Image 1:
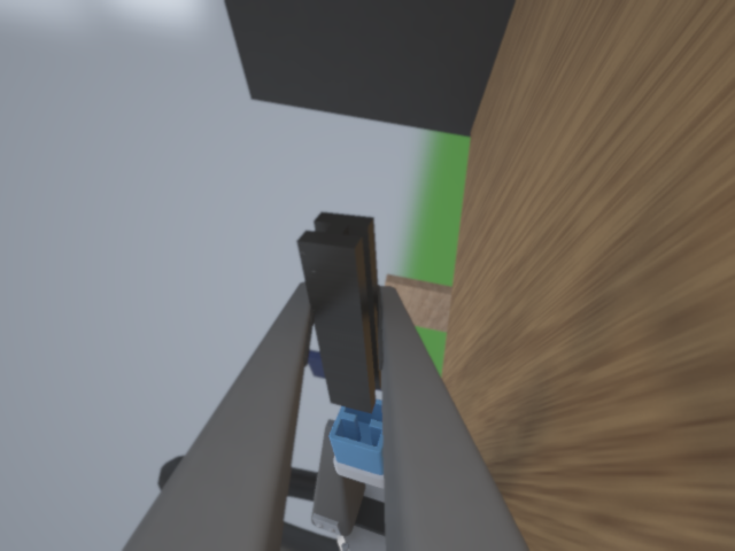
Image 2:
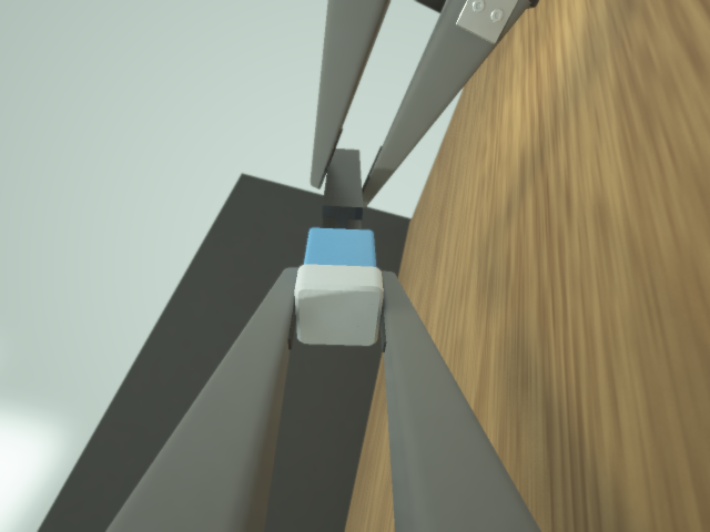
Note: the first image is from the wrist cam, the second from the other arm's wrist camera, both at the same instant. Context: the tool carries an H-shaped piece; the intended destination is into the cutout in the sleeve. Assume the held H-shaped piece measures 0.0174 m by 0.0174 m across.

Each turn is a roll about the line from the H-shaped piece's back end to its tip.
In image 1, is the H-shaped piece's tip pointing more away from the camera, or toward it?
Away
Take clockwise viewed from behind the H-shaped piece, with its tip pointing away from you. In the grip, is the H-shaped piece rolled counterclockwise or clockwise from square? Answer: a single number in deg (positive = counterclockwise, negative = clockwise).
-19
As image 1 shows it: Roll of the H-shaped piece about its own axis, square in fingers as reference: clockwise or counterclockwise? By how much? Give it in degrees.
19° clockwise
